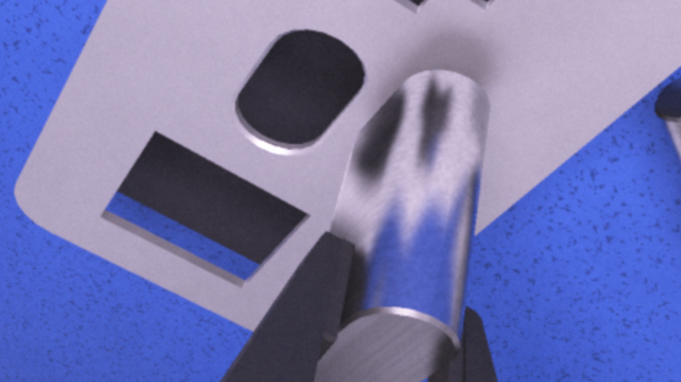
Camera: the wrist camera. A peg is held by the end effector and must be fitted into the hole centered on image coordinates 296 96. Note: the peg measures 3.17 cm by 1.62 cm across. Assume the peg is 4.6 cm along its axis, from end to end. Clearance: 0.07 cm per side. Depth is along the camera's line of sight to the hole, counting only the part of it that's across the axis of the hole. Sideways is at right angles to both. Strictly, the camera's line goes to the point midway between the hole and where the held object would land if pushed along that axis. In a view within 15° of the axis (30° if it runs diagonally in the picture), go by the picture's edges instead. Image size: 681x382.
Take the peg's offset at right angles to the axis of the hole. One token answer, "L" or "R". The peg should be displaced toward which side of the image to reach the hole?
L
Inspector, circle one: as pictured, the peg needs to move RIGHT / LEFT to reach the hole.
Left
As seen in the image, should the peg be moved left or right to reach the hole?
Left
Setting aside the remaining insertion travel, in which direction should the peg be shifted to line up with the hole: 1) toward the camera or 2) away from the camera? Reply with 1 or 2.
2
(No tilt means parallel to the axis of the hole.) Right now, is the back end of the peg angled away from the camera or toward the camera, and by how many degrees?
Away from the camera, 2 degrees
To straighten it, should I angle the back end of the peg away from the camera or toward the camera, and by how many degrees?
Toward the camera, 2 degrees
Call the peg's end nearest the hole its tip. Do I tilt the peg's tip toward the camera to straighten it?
No.
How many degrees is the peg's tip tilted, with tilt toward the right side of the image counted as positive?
-4°
